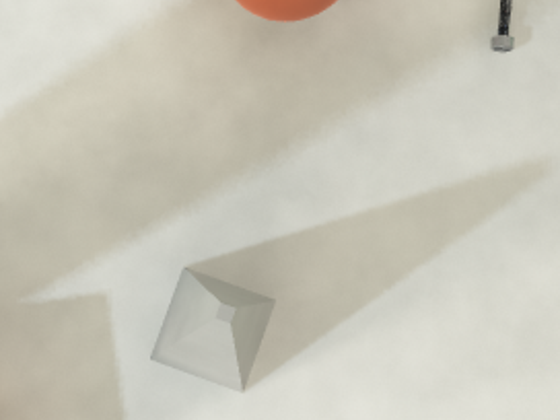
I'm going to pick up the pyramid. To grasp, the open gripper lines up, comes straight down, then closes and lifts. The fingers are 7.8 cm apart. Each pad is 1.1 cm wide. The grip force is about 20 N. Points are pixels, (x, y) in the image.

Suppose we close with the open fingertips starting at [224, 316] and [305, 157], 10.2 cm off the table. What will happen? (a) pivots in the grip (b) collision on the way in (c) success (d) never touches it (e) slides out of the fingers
b
